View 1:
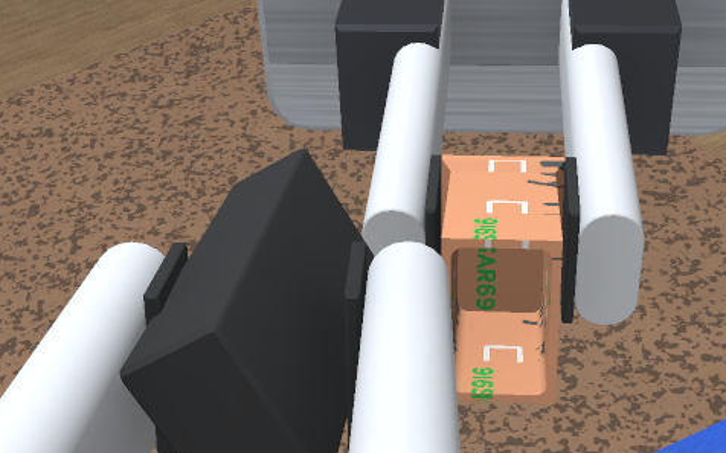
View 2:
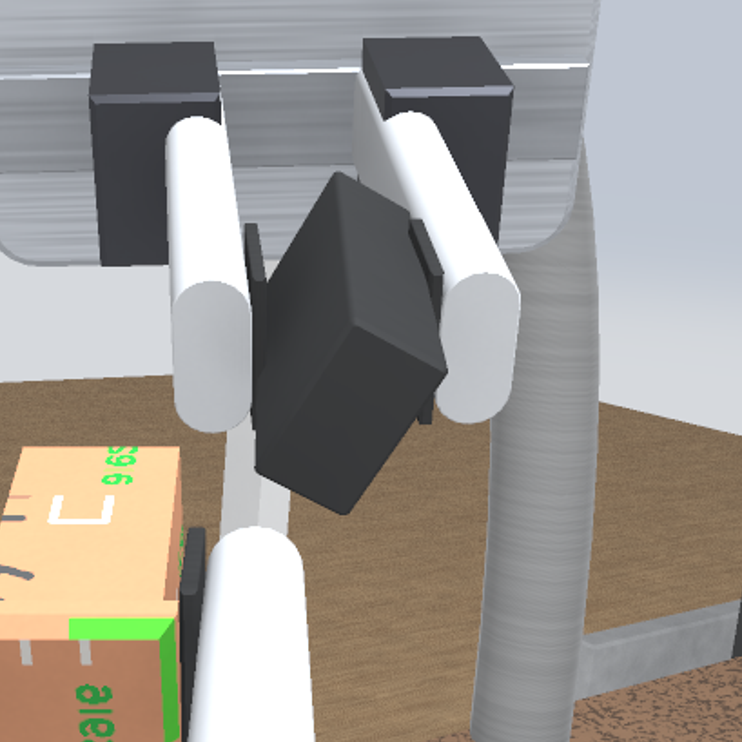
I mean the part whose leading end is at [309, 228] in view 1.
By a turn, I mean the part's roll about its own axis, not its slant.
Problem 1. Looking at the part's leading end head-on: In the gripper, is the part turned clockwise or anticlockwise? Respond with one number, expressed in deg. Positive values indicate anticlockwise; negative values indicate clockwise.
-30
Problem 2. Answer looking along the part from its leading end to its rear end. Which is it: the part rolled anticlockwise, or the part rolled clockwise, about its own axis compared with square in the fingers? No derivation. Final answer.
Clockwise
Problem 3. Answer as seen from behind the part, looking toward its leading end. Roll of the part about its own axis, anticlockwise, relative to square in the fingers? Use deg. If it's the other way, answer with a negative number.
+30
